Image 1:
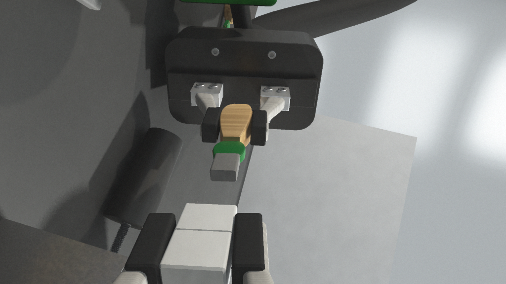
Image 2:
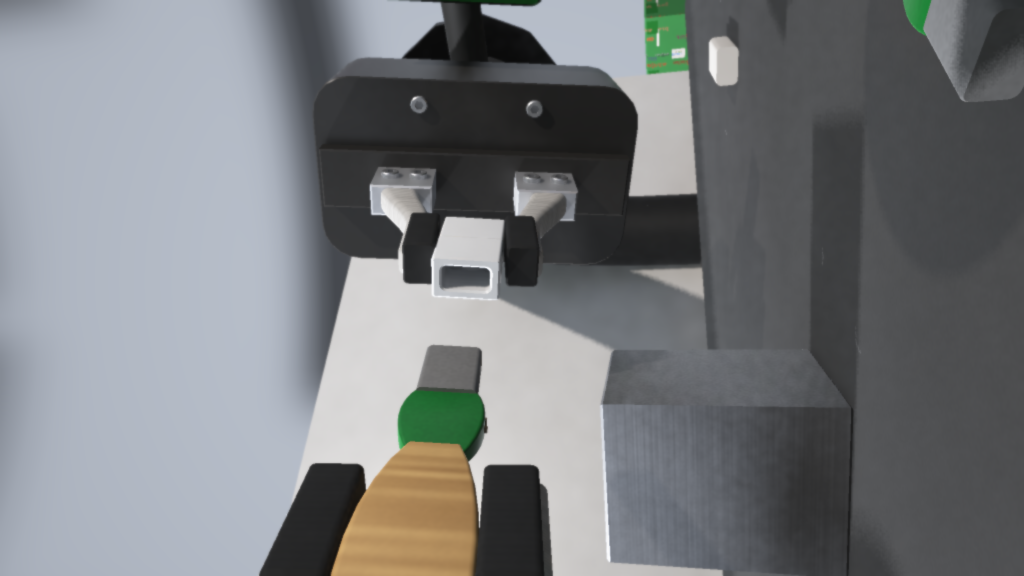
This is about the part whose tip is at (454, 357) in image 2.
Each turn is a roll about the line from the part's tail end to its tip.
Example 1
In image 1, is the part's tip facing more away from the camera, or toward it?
toward

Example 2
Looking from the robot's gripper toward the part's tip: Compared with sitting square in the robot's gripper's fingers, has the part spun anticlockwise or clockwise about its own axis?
clockwise
